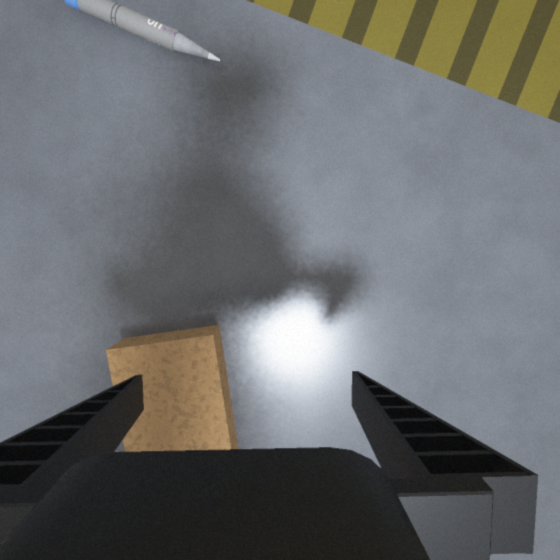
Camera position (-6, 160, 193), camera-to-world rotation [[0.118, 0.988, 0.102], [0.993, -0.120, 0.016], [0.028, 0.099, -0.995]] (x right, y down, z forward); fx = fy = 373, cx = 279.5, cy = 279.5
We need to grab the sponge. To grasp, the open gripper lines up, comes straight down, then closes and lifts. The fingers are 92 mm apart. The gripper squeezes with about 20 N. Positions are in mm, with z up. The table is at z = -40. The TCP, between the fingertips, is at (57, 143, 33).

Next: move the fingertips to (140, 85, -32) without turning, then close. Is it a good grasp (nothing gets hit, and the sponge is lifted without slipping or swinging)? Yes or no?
No

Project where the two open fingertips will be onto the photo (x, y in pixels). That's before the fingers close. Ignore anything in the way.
(106, 487) and (252, 484)

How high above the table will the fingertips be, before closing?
8 mm

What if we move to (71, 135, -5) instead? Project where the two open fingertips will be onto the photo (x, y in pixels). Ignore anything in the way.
(155, 389) and (324, 386)

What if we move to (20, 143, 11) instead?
(146, 301) and (334, 299)
